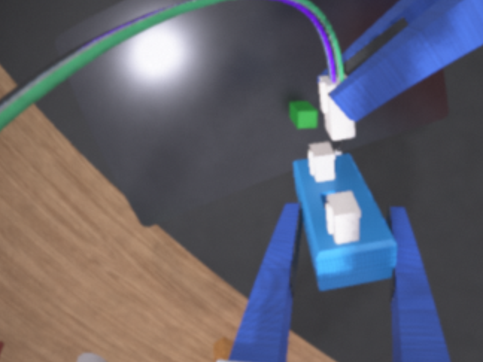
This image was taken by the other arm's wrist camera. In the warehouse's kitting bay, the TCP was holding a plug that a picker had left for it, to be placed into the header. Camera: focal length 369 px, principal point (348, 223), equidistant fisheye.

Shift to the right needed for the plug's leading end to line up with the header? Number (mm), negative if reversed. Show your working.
Tip at (340, 132), header at (332, 199)
Gap along the axis ≈ 25.8 mm
Pushed straight in, it lands at (342, 197)
Its miss has a component of 10.0 px to the right
Scale that way ≈ 2.72 px/mm
Offset = 10.0 / 2.72 = 3.7 mm
Answer: -3.7

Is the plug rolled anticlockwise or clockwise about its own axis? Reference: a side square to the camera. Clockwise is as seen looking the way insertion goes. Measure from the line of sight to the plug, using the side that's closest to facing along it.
Anticlockwise

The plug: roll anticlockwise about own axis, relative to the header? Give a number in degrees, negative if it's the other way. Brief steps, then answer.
Across its tip, its midline runs from (329, 134) to (351, 130)
Matched to the header, that would run from (329, 134) to (351, 131)
So it's rolled about 2° anticlockwise
Answer: 2
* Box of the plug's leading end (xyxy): [325, 125, 355, 140]
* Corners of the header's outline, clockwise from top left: (319, 193), (340, 189), (346, 205), (324, 209)
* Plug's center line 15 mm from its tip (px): (337, 90)
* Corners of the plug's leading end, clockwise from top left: (325, 128), (346, 125), (355, 137), (332, 140)
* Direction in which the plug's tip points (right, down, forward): [0.05, 0.78, 0.62]
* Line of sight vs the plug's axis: 66 degrees
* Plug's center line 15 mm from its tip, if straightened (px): (338, 89)
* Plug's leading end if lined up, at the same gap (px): (329, 134)
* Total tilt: 2 degrees
